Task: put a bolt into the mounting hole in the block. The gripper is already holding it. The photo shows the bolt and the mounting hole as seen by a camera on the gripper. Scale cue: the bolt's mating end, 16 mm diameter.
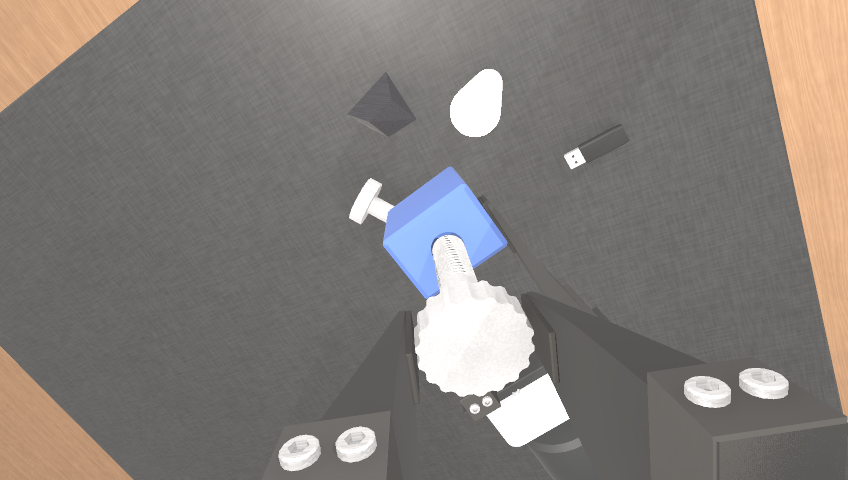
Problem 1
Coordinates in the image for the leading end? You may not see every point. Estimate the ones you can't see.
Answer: [448, 249]
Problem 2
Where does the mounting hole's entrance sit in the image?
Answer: [448, 248]
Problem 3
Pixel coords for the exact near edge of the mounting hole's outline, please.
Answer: [443, 232]
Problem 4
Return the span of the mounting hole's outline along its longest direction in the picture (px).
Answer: 34
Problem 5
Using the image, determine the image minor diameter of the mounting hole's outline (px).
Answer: 32
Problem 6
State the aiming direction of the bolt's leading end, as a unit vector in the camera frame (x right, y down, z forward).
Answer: [-0.06, -0.39, 0.92]
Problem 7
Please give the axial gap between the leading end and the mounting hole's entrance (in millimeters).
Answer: 1.4
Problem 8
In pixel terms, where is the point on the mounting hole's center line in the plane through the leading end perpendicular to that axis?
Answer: [448, 249]
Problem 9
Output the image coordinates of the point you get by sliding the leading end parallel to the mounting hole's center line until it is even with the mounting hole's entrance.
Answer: [448, 248]
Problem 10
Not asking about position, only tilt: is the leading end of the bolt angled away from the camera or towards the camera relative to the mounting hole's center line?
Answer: Towards
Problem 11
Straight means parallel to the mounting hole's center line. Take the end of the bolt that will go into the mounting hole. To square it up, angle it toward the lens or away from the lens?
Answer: Away from the lens
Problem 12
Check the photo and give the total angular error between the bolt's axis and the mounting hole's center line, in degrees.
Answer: 7
